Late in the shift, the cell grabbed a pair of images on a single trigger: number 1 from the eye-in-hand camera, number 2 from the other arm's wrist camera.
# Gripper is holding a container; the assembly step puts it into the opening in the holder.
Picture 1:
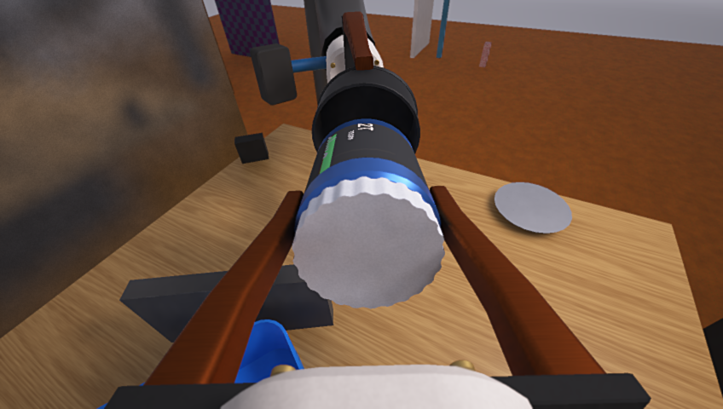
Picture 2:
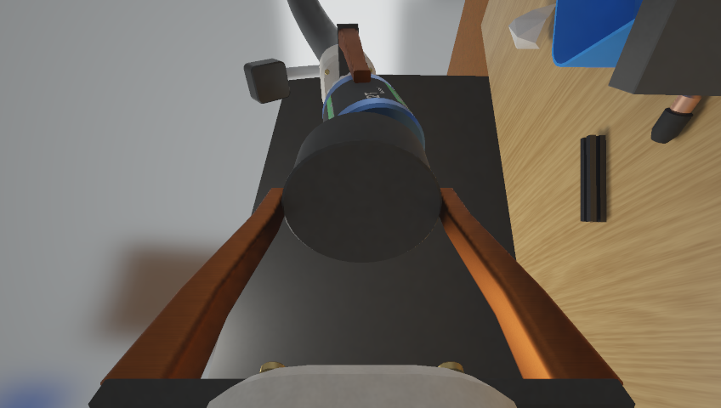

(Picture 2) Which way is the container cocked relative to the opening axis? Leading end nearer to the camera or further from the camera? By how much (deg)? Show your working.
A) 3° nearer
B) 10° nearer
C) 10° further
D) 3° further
Leading end at [376, 154]
50 mm back along its center line: [365, 124]
If it were straight, that would be at [374, 120]
The difference has a component of 2.7 px further from the camera
At about 1.22 px/mm, that's 2.7 / 1.22 = 2.2 mm
Its tail end leans asin(2.2 / 50) = 3° that way, so its leading end points nearer to the camera
Answer: A
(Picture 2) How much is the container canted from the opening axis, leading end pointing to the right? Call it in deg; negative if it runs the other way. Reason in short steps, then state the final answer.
Leading end at [376, 154]
50 mm back along its center line: [365, 124]
If it were straight, that would be at [374, 120]
The difference has a component of 8.8 px to the left
At about 1.3 px/mm, that's 8.8 / 1.3 = 6.8 mm
Its tail end leans asin(6.8 / 50) = 8° that way, so its leading end points to the right
Answer: 8
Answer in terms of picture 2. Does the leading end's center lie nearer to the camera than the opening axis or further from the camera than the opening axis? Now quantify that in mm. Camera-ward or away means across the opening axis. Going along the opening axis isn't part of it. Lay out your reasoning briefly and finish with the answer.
Picture 2: leading end at [376, 154], opening at [361, 173]
Picture 1: leading end at [365, 166], opening at [365, 137]
Let g be the gap along the axis, d the offset away from picture 2's camera, and s the offset to the right in picture 2
s ≈ 9.4 mm
In picture 2 it looks 12.2 mm out along the axis: 0.56 g - 0.83 d + 0.04 s = 12.2
In picture 1 it looks 1.2 mm across the axis (right is positive): 1.0 d + 0.05 s = 1.2
Solving: g = 22.2 mm, d = 0.7 mm
Answer: 0.7 mm further
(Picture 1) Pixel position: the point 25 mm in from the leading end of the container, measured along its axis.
[366, 185]
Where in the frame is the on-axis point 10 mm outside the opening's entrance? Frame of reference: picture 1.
[365, 144]
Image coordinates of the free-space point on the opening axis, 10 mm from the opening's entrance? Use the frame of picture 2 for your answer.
[361, 164]
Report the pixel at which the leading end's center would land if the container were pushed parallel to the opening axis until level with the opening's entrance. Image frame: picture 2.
[378, 174]
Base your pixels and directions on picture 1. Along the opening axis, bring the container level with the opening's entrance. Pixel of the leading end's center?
[366, 150]
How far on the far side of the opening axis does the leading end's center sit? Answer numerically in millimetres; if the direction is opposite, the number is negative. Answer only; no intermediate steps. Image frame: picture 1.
9.4
